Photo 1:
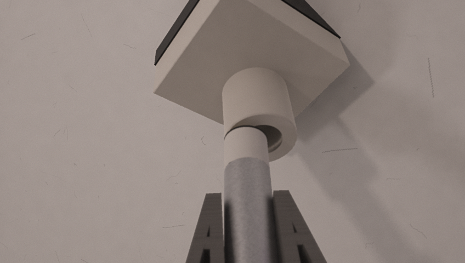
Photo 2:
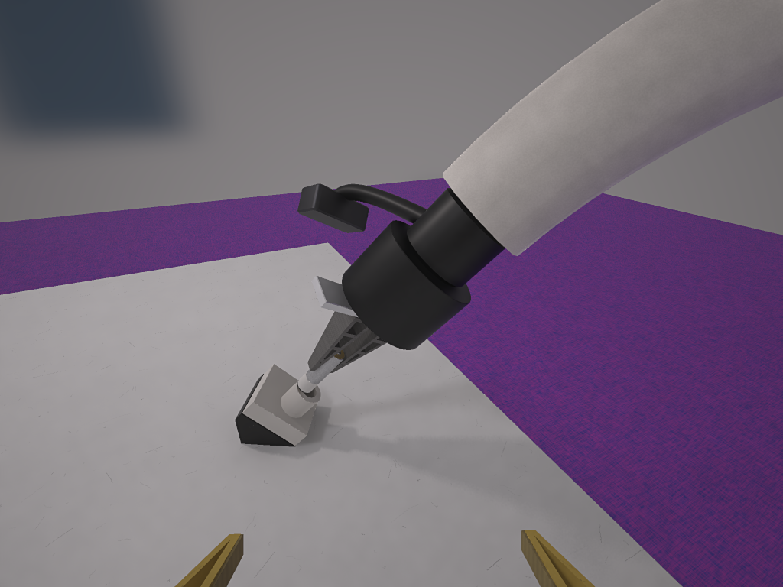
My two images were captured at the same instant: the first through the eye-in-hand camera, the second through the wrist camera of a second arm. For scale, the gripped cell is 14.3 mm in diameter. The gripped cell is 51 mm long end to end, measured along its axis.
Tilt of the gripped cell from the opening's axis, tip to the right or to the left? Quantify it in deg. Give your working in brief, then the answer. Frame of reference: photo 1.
Tip at (245, 139)
30 mm back along its center line: (249, 215)
If it were straight, that would be at (253, 215)
The difference has a component of 4.3 px to the left
At about 3.51 px/mm, that's 4.3 / 3.51 = 1.2 mm
Its back end leans asin(1.2 / 30) = 2° that way, so its tip points to the right
=> 2° right
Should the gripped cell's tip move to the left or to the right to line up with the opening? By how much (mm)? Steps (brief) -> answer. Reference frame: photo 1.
Tip at (245, 139), opening at (261, 140)
Gap along the axis ≈ 1.7 mm
Pushed straight in, it lands at (245, 135)
Its miss has a component of 15.6 px to the left
Scale that way ≈ 2.95 px/mm
Offset = 15.6 / 2.95 = 5.3 mm
=> 5.3 mm right
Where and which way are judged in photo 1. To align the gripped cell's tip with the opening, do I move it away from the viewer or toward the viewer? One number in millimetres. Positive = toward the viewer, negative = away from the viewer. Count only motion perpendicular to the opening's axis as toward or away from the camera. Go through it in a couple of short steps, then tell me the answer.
Photo 1: tip at (245, 139), opening at (261, 140)
Photo 2: tip at (304, 386), opening at (309, 390)
Let g be the gap along the axis, d the offset away from photo 1's camera, and s the offset to the right in photo 1
s ≈ -5.3 mm
In photo 1 it looks -1.0 mm out along the axis: 0.73 g + 0.69 d + 0.02 s = -1.0
In photo 2 it looks -0.8 mm out along the axis: 0.75 g - 0.32 d + 0.58 s = -0.8
Solving: g = 1.7 mm, d = -3.1 mm
=> -3.1
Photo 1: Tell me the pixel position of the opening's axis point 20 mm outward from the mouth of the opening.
(267, 186)
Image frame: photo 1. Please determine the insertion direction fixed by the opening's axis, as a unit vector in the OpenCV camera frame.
[-0.05, -0.70, 0.71]
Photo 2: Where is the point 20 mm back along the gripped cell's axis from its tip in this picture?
(317, 373)
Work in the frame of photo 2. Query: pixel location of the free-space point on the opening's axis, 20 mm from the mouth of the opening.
(322, 377)
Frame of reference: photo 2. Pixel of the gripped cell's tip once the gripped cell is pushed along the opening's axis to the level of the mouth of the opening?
(303, 387)
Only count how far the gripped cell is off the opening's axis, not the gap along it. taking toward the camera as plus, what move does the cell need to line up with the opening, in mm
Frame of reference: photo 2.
-3.1 mm
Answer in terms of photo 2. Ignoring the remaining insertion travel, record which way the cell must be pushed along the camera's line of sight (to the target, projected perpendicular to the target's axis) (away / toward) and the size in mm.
Away, 3.1 mm
